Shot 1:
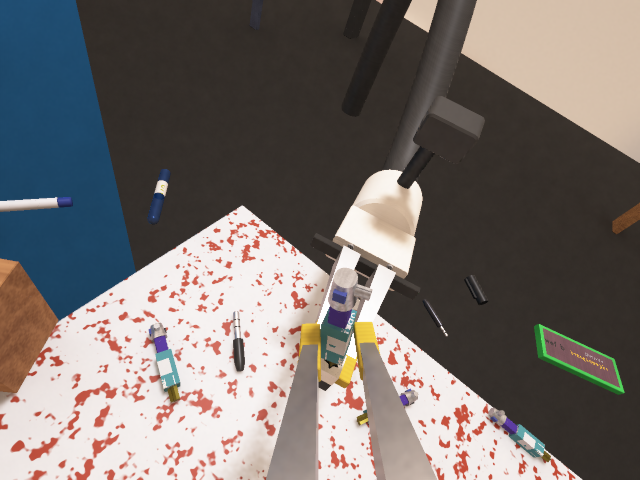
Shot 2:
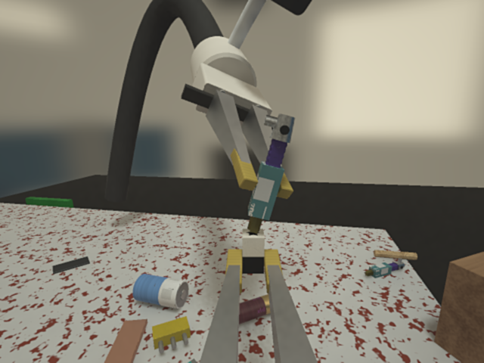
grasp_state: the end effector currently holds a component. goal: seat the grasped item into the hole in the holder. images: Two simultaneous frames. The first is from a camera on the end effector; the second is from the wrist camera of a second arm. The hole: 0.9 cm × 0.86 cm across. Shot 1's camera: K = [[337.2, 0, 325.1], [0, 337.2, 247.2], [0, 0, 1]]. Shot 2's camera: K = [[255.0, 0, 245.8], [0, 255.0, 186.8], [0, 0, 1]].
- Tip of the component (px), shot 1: [332, 360]
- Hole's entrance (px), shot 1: [332, 361]
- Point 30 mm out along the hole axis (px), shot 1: [351, 339]
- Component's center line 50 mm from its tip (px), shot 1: [341, 307]
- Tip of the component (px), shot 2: [253, 230]
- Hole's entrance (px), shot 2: [253, 233]
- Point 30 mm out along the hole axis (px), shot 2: [253, 185]
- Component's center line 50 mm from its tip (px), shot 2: [276, 152]
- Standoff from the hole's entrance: 1.5 mm
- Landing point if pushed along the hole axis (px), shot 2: [253, 233]
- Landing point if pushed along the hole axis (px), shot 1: [332, 361]
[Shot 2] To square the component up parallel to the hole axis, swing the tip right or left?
Right
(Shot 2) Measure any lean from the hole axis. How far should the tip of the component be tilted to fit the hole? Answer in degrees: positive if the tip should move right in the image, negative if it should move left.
+15°
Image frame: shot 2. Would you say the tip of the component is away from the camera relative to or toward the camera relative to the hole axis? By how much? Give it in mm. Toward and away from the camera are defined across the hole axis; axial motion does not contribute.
0.0 mm
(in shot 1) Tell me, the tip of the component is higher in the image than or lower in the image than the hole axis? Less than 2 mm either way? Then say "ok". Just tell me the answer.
ok
